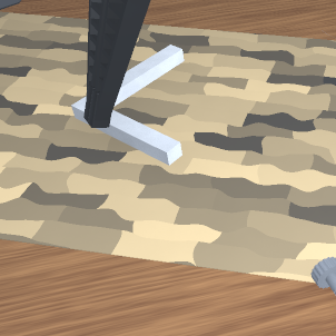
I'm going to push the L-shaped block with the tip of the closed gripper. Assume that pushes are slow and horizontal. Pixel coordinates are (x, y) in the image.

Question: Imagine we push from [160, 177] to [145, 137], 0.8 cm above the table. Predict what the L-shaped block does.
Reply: It slides, and turns counterclockwise by about 15° (seen from above).
